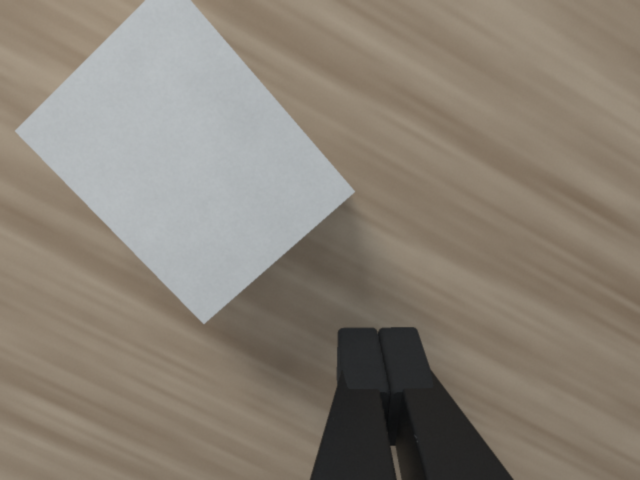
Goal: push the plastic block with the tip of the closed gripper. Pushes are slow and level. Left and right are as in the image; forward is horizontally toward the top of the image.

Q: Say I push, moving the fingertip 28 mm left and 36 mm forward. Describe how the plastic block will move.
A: It slides along with almost no turn.

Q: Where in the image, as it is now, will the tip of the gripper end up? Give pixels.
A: [269, 222]

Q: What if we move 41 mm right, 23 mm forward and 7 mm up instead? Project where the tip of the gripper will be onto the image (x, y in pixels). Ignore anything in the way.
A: [547, 276]
